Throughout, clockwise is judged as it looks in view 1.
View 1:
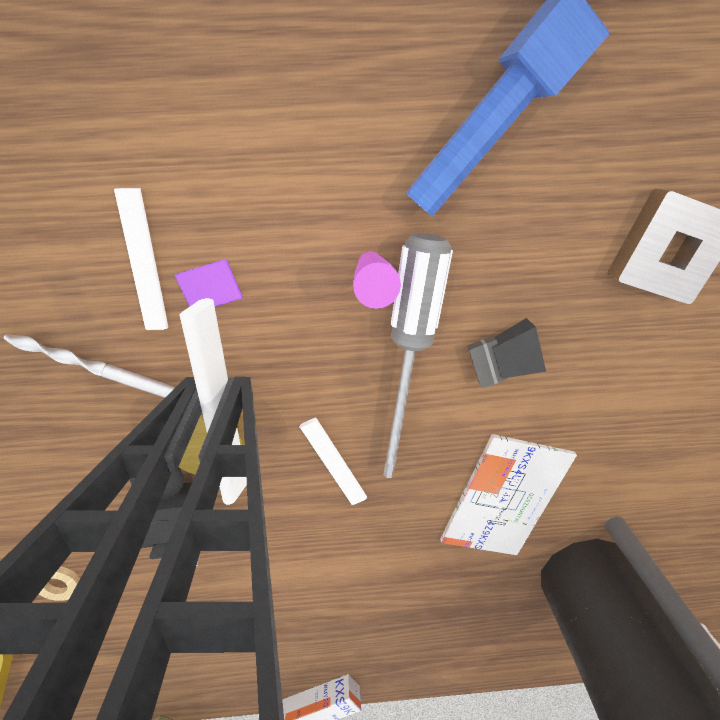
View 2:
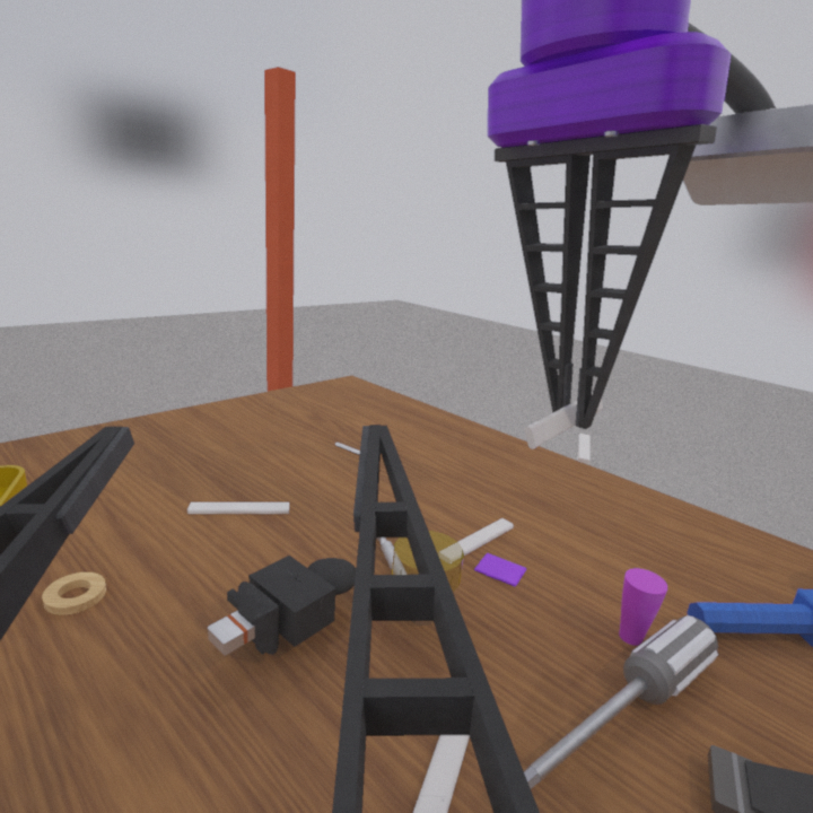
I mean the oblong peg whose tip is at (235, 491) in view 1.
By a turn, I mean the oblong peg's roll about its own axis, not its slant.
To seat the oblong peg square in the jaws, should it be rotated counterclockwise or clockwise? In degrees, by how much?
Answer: 19° counterclockwise
